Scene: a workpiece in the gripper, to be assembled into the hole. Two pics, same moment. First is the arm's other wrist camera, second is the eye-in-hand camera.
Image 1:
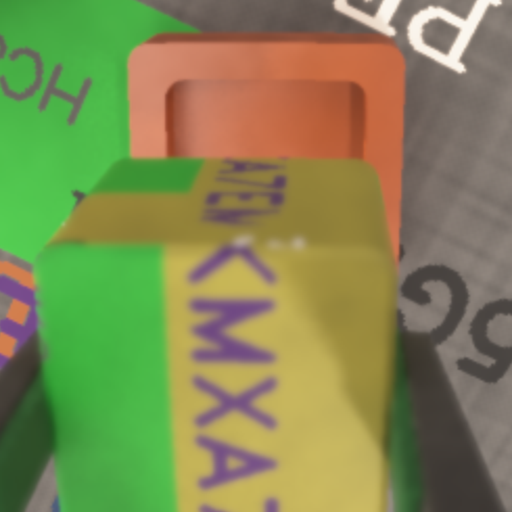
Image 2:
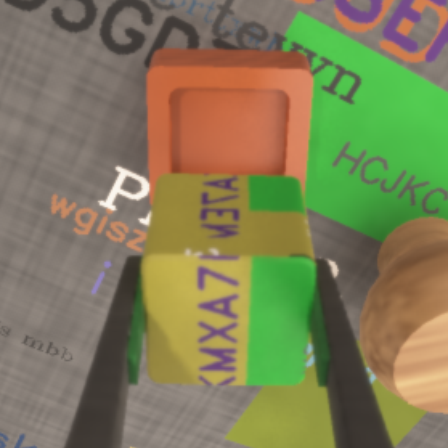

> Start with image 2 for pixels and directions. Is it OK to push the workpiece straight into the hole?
Yes. It's lined up and straight, so push it straight in.
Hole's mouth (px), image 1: [265, 178]
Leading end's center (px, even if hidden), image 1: [243, 284]
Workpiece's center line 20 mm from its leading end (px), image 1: [226, 361]
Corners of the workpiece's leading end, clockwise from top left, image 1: [113, 162], [372, 164], [365, 398], [127, 393]
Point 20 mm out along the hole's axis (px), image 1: [256, 215]
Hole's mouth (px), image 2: [228, 143]
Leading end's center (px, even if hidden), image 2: [227, 235]
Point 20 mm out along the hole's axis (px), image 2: [228, 178]
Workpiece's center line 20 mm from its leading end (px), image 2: [227, 292]
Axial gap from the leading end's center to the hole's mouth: 45.7 mm
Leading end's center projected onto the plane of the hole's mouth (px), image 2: [227, 142]
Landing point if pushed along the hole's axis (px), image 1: [267, 179]
